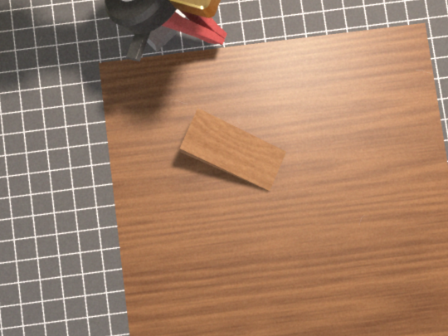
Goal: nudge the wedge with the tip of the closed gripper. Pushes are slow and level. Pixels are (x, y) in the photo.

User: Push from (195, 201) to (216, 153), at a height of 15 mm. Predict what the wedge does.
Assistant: It slides along with almost no turn.
